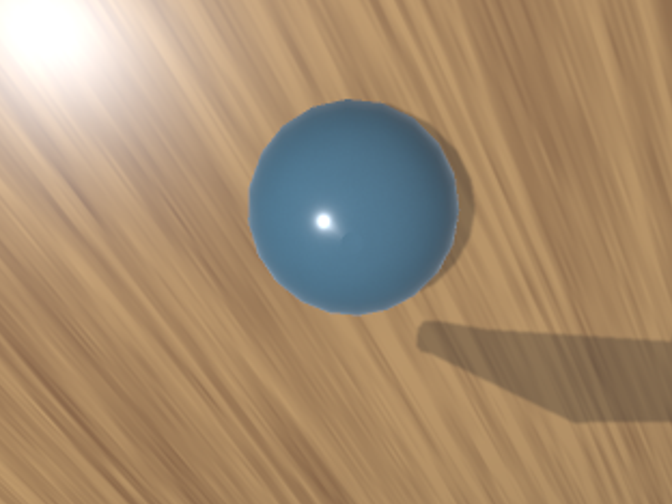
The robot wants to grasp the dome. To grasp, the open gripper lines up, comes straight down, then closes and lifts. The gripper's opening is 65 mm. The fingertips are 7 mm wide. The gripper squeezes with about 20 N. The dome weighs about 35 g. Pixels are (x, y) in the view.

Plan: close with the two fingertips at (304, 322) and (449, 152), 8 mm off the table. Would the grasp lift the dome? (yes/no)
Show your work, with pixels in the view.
Way in: clear.
The fingers overlap it by 22 mm from their tips.
Width at the pads: 57 mm
Once gripped, the pads press on it about 15° from head-on.
Weight: about 35 g
Center of mass: (352, 222), 9 mm horizontally from the middle of where it's gripped
The pads can hold that.
Answer: yes
